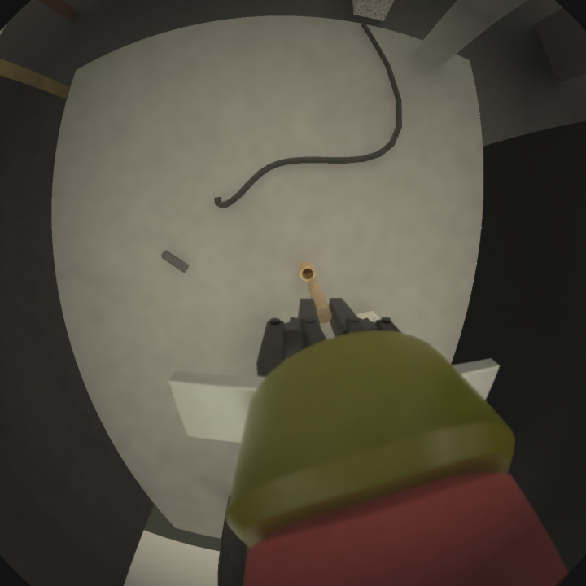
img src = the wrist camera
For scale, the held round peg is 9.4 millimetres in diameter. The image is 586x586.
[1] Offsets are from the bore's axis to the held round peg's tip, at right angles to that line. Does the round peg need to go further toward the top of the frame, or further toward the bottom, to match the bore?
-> Further toward the top

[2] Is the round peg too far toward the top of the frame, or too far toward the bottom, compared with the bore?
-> Too far toward the bottom

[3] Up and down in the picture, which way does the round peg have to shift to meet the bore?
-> Up

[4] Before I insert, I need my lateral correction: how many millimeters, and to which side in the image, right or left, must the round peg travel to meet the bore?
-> 3.1 mm, left
